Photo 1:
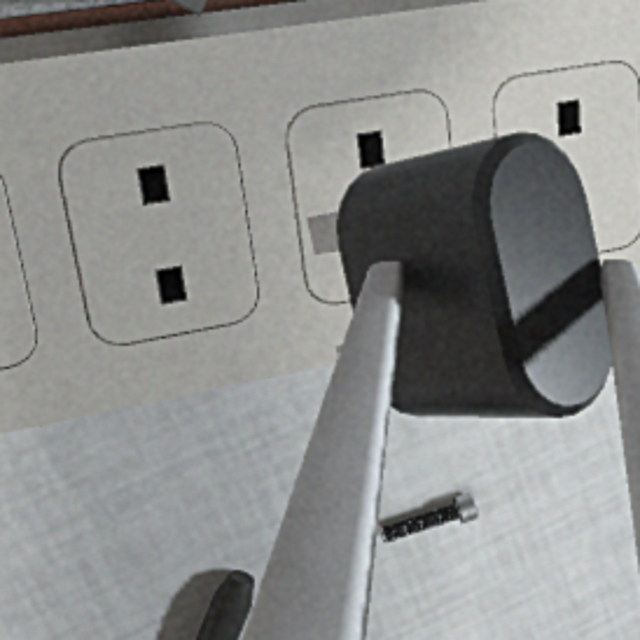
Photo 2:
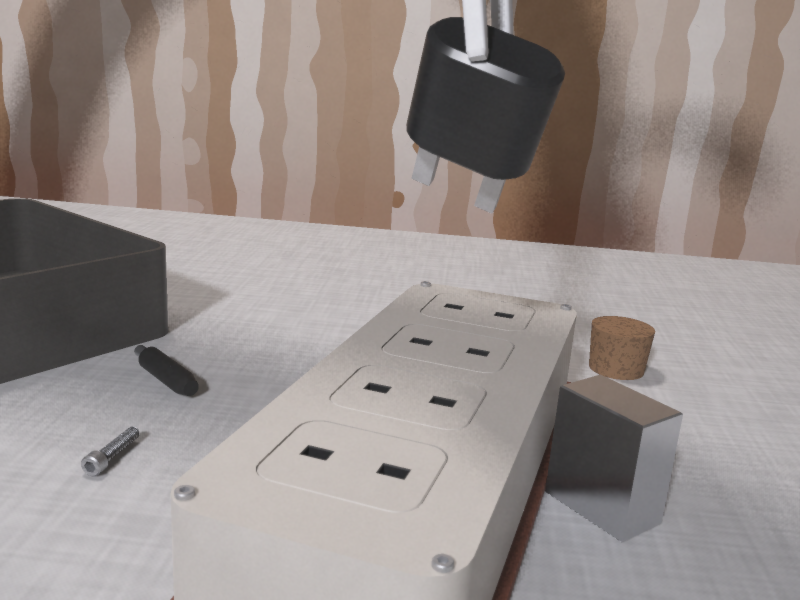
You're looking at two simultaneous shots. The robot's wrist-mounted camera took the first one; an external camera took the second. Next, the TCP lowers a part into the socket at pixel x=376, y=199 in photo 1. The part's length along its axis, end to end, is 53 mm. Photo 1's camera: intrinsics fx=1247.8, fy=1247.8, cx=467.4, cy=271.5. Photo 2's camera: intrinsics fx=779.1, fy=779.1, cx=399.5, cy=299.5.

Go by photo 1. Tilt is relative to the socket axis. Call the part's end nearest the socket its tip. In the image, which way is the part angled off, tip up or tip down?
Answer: Tip down

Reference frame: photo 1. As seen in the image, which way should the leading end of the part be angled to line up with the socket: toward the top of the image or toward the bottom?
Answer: top

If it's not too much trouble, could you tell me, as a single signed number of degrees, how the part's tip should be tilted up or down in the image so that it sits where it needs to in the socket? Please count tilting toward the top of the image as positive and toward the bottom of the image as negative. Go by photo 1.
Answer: +18°

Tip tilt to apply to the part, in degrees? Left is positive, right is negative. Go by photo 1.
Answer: -24°

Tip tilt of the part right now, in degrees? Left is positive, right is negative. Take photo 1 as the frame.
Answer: +24°

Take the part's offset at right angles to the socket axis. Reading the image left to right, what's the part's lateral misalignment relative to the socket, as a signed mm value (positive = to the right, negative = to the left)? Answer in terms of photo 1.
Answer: -23.3 mm

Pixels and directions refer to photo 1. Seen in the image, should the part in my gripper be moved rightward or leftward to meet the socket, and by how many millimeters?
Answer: Rightward, 23.3 mm
